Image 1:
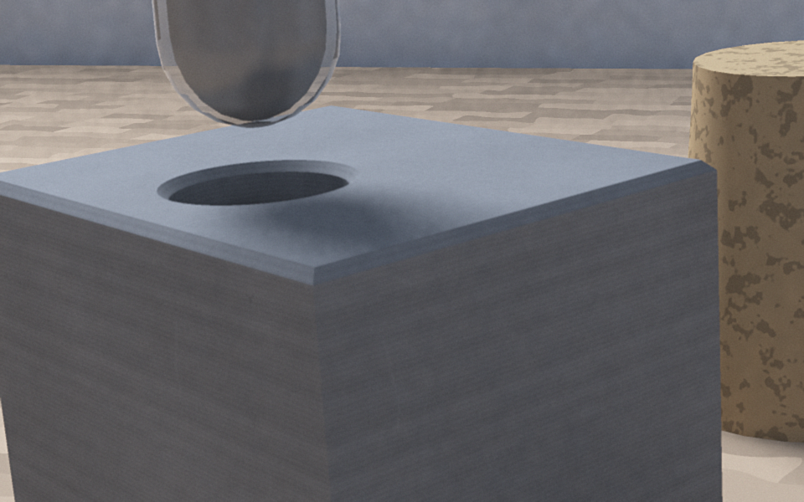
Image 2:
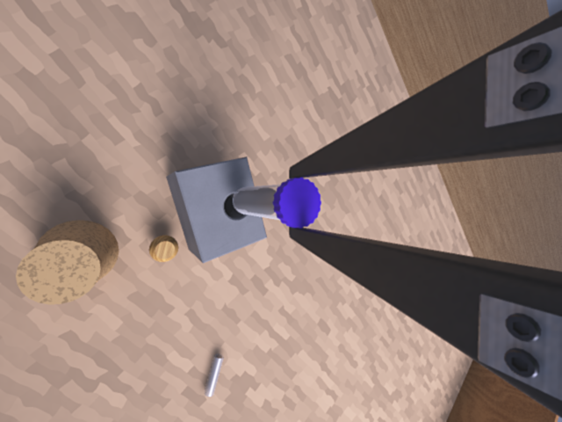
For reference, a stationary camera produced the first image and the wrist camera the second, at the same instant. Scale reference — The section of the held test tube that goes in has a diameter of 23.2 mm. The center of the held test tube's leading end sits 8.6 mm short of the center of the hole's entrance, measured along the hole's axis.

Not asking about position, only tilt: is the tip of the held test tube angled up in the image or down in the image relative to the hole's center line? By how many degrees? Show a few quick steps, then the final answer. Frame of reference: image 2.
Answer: Tip at (241, 200)
50 mm back along its center line: (266, 201)
If it were straight, that would be at (267, 201)
The difference has a component of 0.1 px down in the image
At about 1.39 px/mm, that's 0.1 / 1.39 = 0.1 mm
Its tail end leans asin(0.1 / 50) = 0° that way
Final answer: 0 deg

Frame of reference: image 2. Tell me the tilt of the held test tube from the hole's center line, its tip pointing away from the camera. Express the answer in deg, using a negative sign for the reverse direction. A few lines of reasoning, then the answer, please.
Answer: If it were straight, the held test tube would be seen about 21° from end-on
It's seen about 21° from end-on
Its tail end leans 21 - 21 = 0°
Final answer: 0

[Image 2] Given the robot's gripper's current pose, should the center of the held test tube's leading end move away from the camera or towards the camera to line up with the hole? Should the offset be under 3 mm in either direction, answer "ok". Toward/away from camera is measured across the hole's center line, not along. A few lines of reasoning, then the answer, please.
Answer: Image 2: tip at (241, 200), hole at (236, 205)
Image 1: tip at (256, 124), hole at (258, 181)
Let g be the gap along the axis, d the offset away from image 2's camera, and s the offset downward in image 2
s ≈ -5.3 mm
In image 2 it looks 3.7 mm out along the axis: 0.35 g + 0.94 d + 0.03 s = 3.7
In image 1 it looks 7.3 mm out along the axis: 0.98 g - 0.05 d + 0.2 s = 7.3
Solving: g = 8.6 mm, d = 0.9 mm
Final answer: ok
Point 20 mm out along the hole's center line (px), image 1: (244, 30)
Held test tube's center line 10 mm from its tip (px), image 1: (249, 46)
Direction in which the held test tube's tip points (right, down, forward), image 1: [0.06, 0.97, 0.25]
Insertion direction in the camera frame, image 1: [0.07, 0.96, 0.26]
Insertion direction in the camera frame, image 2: [-0.51, -0.03, 0.86]
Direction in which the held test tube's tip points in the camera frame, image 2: [-0.51, -0.03, 0.86]
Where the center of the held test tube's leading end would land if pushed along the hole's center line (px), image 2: (238, 200)
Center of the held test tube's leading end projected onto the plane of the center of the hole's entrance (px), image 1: (262, 189)

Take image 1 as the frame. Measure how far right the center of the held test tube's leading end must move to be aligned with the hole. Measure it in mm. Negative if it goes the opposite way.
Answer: -0.4

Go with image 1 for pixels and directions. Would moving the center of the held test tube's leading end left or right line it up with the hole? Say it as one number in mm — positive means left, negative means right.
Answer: 0.4
